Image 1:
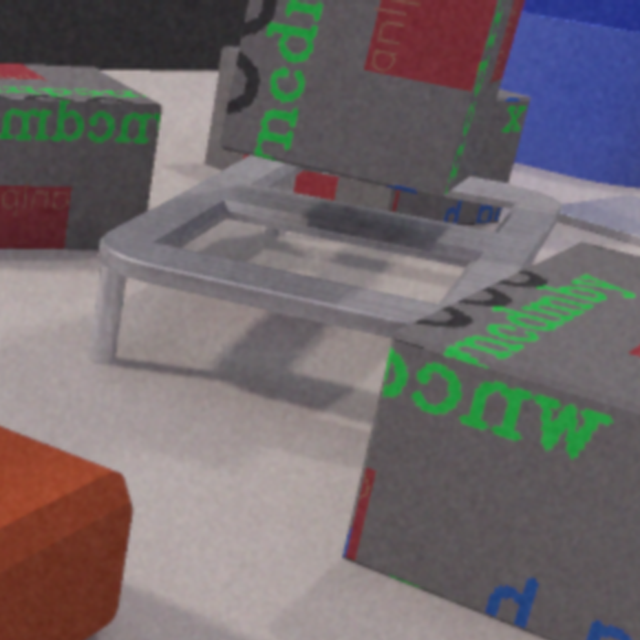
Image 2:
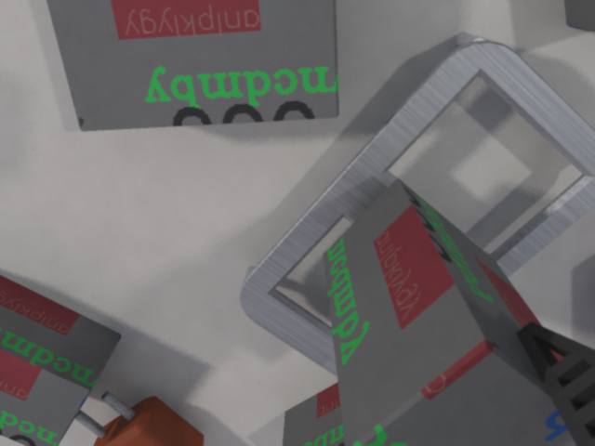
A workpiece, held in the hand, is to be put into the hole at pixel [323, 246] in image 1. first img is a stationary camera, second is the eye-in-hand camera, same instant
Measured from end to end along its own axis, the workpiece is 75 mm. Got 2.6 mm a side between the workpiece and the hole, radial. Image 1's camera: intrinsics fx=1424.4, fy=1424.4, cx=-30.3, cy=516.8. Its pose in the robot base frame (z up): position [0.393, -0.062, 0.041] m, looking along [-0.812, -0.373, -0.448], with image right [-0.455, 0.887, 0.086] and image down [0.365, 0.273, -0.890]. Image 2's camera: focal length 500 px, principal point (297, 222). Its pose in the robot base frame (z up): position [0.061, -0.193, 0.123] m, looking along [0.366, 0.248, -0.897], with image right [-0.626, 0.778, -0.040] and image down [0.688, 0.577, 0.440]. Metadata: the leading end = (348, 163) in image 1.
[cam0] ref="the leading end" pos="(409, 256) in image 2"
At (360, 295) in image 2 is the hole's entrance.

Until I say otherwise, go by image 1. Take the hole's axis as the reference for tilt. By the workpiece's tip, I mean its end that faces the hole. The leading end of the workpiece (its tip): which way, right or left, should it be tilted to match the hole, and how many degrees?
Right, 3°
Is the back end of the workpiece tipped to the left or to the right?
right
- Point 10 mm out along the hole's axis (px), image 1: (333, 193)
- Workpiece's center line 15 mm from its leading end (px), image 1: (367, 85)
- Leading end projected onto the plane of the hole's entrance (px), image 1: (337, 215)
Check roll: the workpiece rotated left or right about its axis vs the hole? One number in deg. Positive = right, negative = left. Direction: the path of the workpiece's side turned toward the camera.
-1
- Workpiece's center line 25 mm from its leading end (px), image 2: (428, 301)
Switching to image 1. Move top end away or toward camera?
toward
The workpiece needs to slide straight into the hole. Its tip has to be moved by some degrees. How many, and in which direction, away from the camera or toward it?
2 degrees, away from the camera.
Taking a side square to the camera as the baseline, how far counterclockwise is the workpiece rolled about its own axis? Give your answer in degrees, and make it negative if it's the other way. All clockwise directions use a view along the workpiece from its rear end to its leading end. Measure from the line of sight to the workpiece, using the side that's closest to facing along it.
-12
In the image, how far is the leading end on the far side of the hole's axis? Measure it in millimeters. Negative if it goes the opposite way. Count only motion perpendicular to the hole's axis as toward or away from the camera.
+26
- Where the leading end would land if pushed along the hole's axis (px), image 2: (403, 240)
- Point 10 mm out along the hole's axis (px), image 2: (362, 312)
